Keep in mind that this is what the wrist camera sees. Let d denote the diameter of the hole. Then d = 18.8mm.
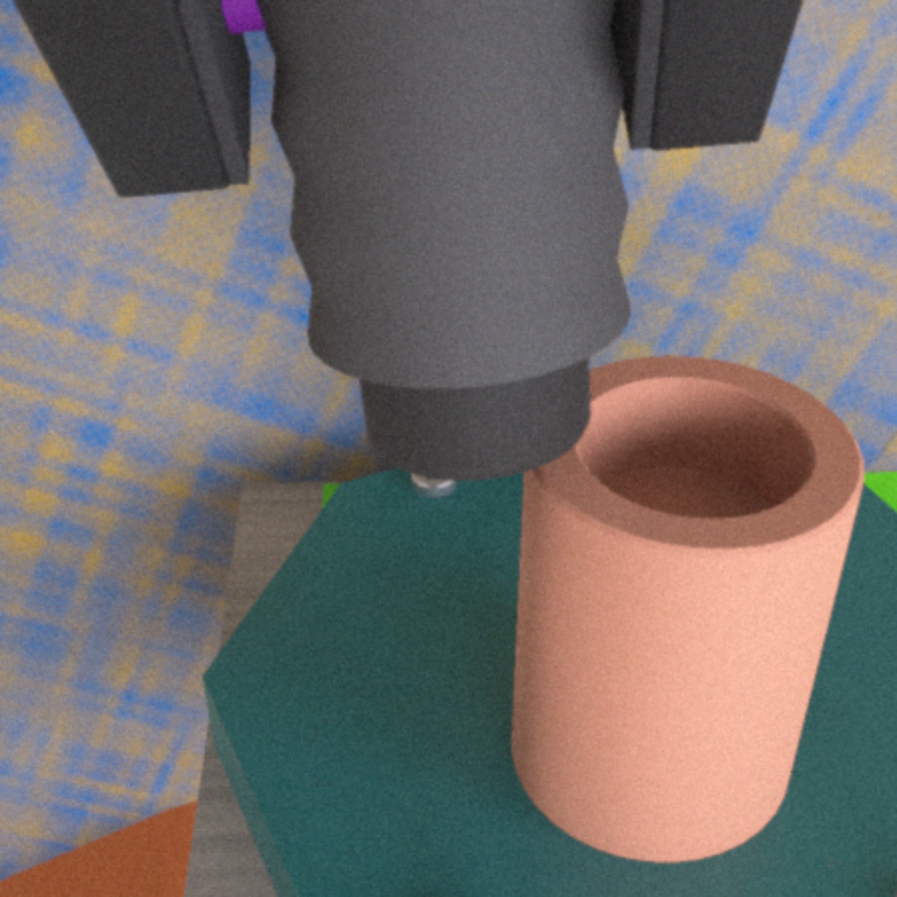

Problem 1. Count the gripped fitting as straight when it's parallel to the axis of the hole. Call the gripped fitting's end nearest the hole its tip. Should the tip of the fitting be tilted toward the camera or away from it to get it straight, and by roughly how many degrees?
Away from the camera, 7°

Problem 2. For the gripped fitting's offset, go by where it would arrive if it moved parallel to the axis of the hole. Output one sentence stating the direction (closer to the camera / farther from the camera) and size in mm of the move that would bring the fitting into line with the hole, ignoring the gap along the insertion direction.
Move it 2.3 mm farther from the camera.

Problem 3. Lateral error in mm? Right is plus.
-17.2 mm

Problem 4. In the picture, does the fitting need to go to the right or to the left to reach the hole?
It needs to go to the right.

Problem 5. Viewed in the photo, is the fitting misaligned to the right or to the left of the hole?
Left

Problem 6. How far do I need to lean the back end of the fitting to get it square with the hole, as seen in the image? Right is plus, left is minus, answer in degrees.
7°
